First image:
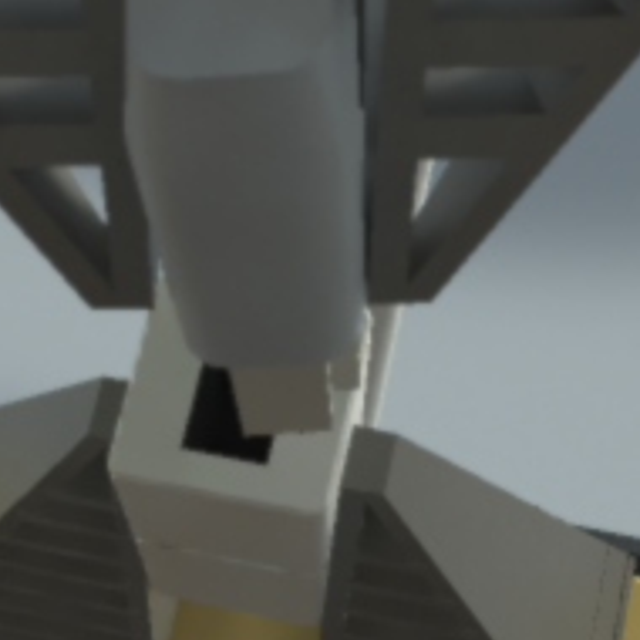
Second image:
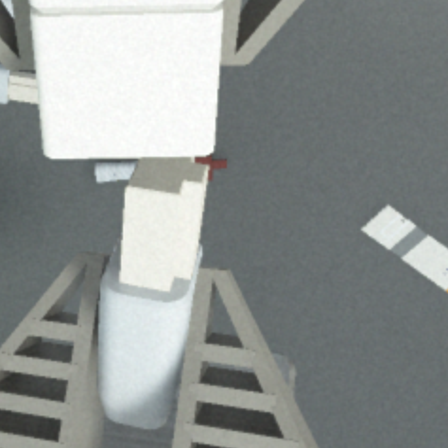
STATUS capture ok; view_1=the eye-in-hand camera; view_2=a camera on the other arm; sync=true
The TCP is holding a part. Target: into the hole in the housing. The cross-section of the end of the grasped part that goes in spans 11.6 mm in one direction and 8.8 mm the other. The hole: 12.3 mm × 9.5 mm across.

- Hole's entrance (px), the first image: (240, 388)
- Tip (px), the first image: (287, 365)
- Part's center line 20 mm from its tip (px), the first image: (265, 212)
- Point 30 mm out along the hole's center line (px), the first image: (219, 180)
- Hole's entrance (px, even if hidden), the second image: (127, 115)
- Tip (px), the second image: (162, 167)
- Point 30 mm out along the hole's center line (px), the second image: (130, 303)
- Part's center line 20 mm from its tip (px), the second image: (150, 290)
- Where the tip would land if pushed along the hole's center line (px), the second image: (163, 112)
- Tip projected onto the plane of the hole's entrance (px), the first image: (288, 406)
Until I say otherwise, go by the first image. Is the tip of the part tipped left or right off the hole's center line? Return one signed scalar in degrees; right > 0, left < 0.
+3
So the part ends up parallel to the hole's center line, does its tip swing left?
Yes
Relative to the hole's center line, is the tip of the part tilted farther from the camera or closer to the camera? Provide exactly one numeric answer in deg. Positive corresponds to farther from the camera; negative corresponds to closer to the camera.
-3
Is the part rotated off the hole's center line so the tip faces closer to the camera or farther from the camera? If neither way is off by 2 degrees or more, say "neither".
Closer
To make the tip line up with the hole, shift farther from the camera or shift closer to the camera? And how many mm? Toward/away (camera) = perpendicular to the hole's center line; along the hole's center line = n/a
1.9 mm farther
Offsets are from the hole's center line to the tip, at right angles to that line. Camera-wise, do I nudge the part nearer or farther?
farther
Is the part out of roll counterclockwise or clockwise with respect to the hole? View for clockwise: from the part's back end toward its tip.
Counterclockwise
